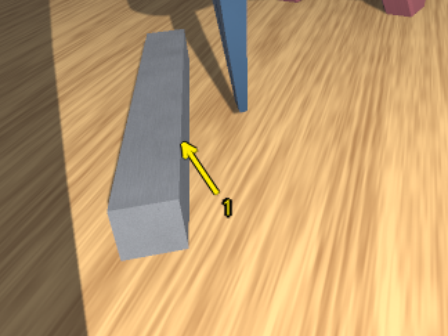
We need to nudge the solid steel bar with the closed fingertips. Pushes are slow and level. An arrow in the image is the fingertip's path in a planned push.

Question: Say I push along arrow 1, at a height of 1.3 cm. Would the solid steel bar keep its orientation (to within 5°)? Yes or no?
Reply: Yes
